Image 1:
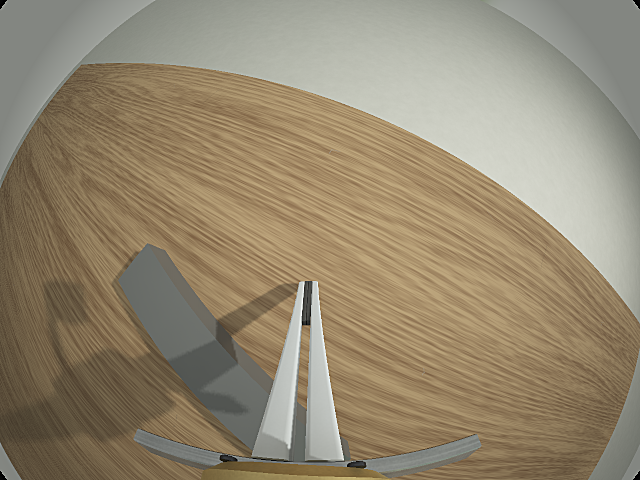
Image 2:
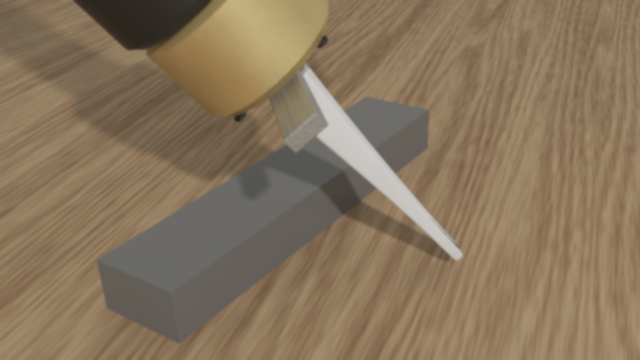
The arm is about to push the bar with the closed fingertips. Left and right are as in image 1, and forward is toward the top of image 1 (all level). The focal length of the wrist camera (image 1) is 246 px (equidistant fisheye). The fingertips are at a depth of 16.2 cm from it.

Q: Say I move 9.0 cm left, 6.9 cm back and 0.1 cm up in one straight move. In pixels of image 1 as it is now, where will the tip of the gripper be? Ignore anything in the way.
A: (187, 370)

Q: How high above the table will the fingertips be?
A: 1.0 cm

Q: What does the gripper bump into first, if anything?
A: The bar
